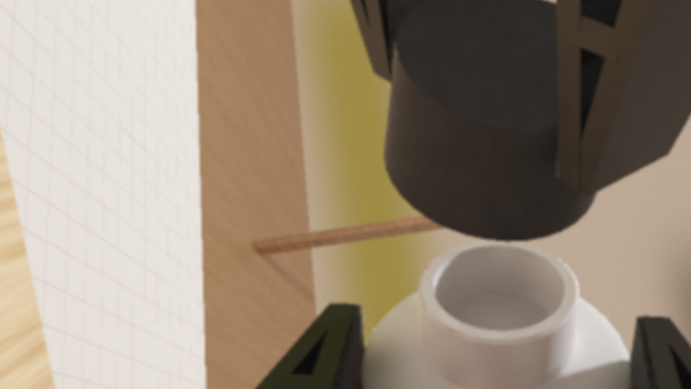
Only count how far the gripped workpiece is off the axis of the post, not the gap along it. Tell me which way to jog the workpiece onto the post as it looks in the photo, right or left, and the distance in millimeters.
Right, 1 millimeter

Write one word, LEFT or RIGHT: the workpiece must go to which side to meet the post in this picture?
RIGHT

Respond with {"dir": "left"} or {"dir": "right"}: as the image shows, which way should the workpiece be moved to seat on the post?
{"dir": "right"}

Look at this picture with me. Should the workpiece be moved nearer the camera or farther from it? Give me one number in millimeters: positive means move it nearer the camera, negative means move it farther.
-1 mm

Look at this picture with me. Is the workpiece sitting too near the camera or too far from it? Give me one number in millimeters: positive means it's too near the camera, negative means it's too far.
+1 mm

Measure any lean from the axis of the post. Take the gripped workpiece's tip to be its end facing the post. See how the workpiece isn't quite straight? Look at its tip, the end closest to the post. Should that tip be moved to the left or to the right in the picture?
Right

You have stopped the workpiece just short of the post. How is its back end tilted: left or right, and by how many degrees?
Right, 8.8°

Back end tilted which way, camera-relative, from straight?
Toward the camera.

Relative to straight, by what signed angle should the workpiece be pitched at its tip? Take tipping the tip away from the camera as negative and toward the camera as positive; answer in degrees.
+10.1°

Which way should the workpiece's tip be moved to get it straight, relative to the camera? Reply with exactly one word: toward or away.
toward
